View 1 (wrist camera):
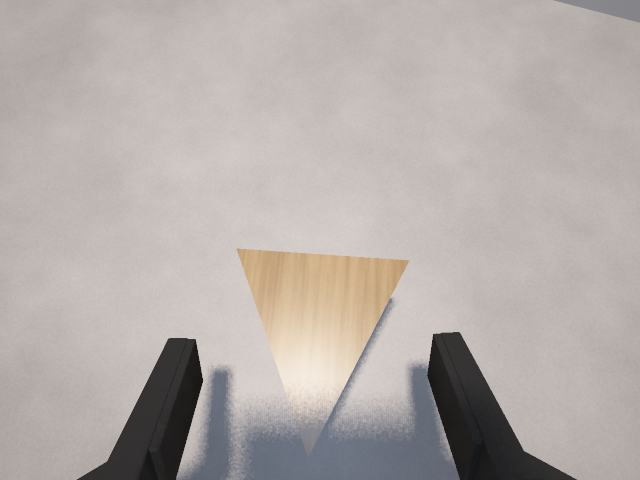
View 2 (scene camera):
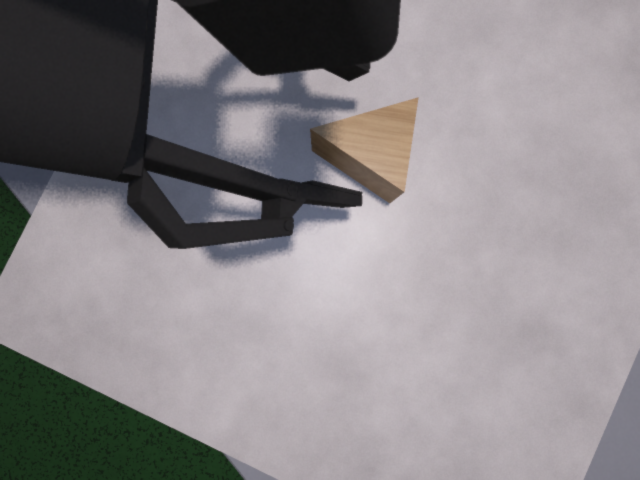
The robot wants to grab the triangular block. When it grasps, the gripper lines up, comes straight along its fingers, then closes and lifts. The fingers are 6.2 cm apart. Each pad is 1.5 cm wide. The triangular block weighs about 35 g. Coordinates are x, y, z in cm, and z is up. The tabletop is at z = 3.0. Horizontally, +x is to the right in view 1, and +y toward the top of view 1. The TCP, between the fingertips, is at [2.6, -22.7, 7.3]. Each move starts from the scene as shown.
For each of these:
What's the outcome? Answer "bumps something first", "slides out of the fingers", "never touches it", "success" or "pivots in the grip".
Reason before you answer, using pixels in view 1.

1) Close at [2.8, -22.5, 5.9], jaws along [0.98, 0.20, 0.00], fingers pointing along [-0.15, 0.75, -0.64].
Open fingertips: [219, 378] and [422, 337]
Their height above the table: 2.9 cm
Way in: clear.
The fingers overlap it by 2.7 cm from their tips.
Width at the pads: 2.9 cm
Once gripped, the pads press on it about 25° from head-on.
Weight: about 35 g
Center of mass: [318, 328]
The pads can hold that.
Answer: success

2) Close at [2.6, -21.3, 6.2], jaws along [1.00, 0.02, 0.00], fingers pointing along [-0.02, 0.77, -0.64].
Open fingertips: [212, 319] and [416, 315]
Their height above the table: 3.2 cm
Way in: clear.
The fingers overlap it by 2.4 cm from their tips.
Width at the pads: 3.8 cm
Once gripped, the pads press on it about 25° from head-on.
Weight: about 35 g
Center of mass: [318, 328]
The pads can hold that.
Answer: success

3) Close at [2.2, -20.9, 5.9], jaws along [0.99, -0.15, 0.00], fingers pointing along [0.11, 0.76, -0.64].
Open fingertips: [207, 291] and [403, 320]
Their height above the table: 2.9 cm
Way in: clear.
The fingers overlap it by 2.8 cm from their tips.
Width at the pads: 4.3 cm
Once gripped, the pads press on it about 25° from head-on.
Weight: about 35 g
Center of mass: [318, 328]
The pads can hold that.
Answer: success

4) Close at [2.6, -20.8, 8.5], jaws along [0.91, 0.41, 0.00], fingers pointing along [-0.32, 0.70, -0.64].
Open fingertips: [200, 325] and [417, 231]
Their height above the table: 5.5 cm
Way in: clear.
Between the pads: nothing. They close 1.0 cm to the side of it.
Answer: never touches it

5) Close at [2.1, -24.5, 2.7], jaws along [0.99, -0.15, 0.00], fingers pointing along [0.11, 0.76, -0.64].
Open fingertips: [214, 414] and [389, 442]
Their height above the table: -0.3 cm
Way in: a finger hits the table at [182, 458].
Answer: bumps something first
